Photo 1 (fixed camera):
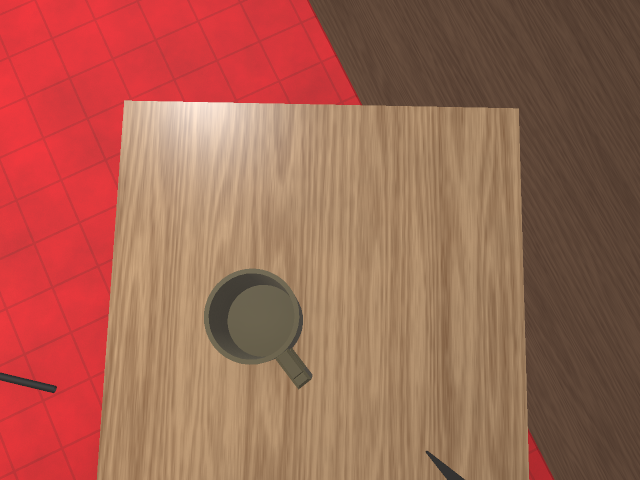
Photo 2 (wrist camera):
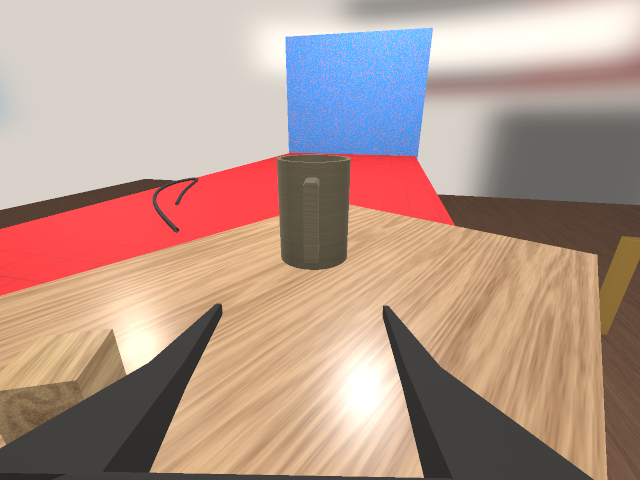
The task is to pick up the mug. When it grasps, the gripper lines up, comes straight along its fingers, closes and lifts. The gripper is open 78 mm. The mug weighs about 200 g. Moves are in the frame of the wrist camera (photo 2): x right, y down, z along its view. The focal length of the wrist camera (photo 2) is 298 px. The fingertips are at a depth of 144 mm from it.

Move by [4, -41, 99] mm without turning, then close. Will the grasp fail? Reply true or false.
false

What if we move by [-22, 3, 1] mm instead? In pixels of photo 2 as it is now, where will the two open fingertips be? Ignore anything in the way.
[176, 313] and [336, 315]

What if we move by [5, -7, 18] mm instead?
[242, 287] and [385, 289]

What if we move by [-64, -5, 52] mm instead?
[150, 282] and [268, 283]

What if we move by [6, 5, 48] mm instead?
[255, 298] and [375, 300]

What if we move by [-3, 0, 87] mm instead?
[255, 282] and [355, 283]

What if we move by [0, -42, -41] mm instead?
[184, 215] and [407, 217]

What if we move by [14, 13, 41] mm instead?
[266, 313] and [391, 315]
